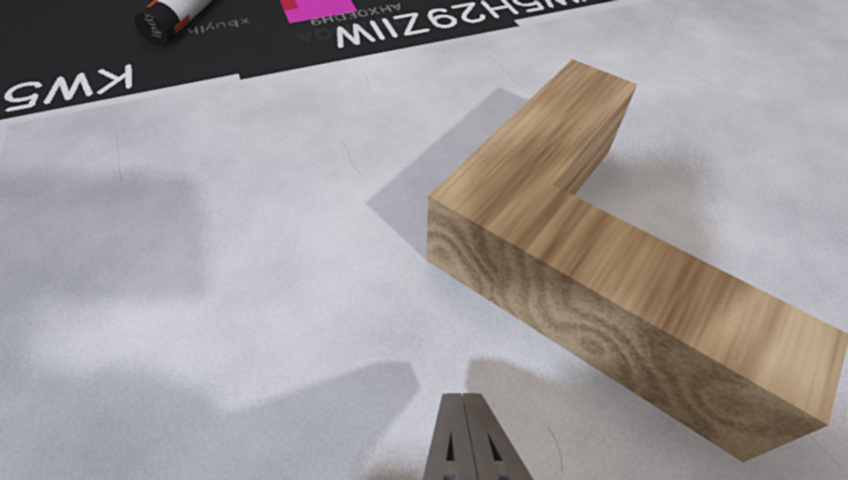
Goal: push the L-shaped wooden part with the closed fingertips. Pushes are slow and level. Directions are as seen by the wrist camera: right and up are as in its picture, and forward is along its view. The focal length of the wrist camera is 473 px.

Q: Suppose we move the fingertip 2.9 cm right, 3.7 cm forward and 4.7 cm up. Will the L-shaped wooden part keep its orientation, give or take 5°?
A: No.

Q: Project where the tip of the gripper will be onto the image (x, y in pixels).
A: (547, 205)

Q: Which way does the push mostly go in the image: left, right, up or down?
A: up

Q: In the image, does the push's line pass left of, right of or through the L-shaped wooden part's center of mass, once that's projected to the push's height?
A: Left of it

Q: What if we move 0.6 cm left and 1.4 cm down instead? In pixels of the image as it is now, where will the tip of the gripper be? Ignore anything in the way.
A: (433, 468)

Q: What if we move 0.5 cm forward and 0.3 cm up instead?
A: (459, 385)

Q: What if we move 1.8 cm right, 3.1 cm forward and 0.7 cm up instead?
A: (514, 345)

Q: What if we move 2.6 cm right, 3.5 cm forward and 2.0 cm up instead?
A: (540, 296)
